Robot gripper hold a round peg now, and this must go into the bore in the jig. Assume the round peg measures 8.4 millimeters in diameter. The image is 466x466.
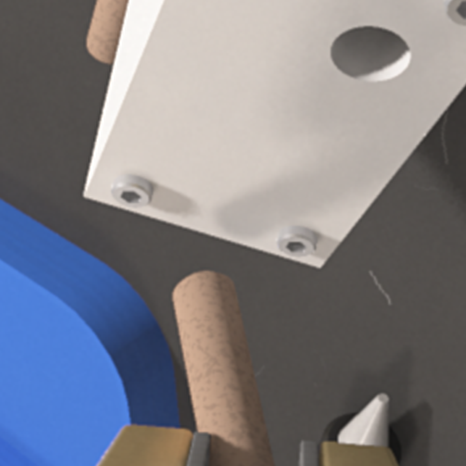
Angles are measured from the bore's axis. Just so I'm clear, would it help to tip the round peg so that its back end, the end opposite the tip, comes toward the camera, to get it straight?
No
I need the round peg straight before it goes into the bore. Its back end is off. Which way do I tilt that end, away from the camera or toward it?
Away from the camera.
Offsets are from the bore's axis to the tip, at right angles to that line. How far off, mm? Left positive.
15.7 mm
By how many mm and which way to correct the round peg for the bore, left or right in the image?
15.7 mm right
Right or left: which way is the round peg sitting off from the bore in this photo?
left
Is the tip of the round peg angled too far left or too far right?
Too far left
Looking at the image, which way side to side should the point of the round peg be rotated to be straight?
Right
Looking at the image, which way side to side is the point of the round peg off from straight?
Left
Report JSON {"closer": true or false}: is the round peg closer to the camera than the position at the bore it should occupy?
{"closer": false}
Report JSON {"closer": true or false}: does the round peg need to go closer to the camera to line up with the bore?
{"closer": true}
